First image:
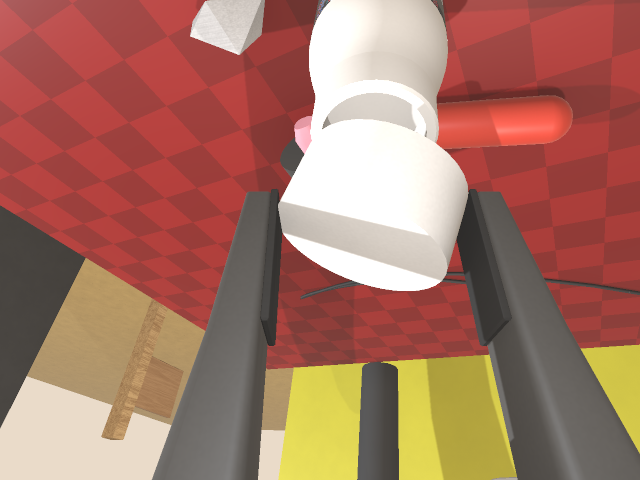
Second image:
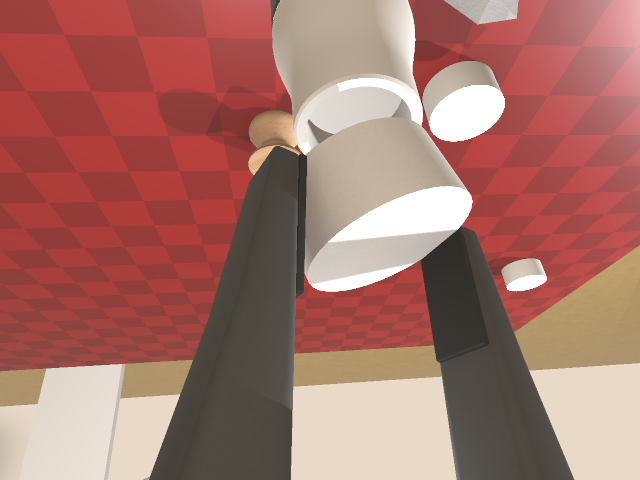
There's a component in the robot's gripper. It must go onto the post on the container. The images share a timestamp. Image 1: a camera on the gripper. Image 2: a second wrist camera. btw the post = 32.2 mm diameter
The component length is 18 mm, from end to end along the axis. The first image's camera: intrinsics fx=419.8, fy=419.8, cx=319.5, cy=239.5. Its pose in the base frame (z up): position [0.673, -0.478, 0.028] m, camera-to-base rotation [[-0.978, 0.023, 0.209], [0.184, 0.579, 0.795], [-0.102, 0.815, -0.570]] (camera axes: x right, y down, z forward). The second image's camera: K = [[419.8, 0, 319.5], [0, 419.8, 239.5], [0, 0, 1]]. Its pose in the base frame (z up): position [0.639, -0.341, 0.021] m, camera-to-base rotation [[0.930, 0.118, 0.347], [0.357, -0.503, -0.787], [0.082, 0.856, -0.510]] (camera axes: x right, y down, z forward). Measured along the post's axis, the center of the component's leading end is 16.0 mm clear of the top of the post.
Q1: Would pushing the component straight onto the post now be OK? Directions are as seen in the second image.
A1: No. Tilt the component's rear end 17° left and 6° towards the camera, pivoting on its leading end. Shift the component 3 mm right and 1 mm away from the camera. Then guide it straight on.
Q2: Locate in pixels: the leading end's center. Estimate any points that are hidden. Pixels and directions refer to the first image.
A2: [383, 180]
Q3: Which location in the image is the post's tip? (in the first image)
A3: [373, 137]
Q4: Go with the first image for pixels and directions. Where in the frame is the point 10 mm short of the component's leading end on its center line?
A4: [369, 215]
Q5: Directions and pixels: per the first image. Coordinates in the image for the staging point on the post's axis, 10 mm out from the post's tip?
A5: [372, 165]
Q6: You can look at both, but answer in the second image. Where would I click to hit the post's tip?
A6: [358, 130]
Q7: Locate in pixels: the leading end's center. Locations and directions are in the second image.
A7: [354, 180]
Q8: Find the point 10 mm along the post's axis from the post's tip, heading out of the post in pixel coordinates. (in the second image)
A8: [363, 160]
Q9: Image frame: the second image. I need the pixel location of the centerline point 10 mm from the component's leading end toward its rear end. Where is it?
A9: [373, 215]
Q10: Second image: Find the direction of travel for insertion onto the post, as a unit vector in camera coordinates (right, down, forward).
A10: [-0.08, -0.86, 0.51]
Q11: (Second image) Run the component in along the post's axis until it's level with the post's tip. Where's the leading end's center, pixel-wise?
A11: [346, 130]
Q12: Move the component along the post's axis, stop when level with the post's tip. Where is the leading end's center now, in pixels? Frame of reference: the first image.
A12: [384, 134]
